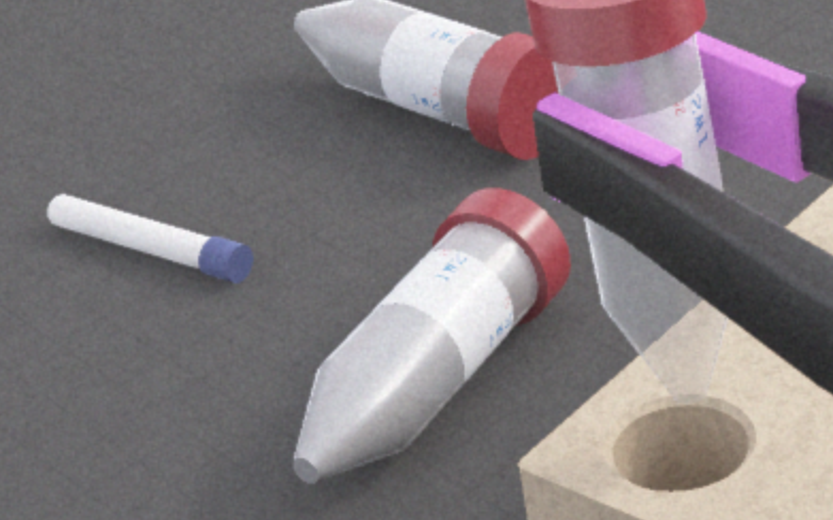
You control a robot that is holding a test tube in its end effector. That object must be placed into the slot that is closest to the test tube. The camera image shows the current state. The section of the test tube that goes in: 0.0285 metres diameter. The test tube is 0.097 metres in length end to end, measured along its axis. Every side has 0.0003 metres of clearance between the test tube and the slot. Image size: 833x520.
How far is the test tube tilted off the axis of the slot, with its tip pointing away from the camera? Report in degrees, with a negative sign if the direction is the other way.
-5
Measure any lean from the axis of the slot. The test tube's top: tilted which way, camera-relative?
Away from the camera.
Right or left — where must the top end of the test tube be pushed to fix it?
It must be pushed to the right.
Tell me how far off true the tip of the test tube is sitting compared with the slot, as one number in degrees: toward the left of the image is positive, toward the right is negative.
-4°
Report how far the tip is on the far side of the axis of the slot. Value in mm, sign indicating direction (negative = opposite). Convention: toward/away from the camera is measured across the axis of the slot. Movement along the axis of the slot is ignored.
-0.4
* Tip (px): (690, 394)
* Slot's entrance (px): (679, 441)
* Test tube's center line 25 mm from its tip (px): (670, 291)
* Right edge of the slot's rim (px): (747, 433)
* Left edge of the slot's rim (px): (611, 449)
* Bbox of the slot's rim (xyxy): [611, 399, 748, 486]
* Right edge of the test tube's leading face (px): (707, 391)
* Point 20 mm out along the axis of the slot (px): (670, 365)
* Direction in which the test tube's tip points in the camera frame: [0.17, 0.91, 0.39]
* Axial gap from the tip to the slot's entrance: 12.3 mm
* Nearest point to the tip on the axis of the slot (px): (674, 395)
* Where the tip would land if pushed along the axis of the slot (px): (695, 441)
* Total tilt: 6°
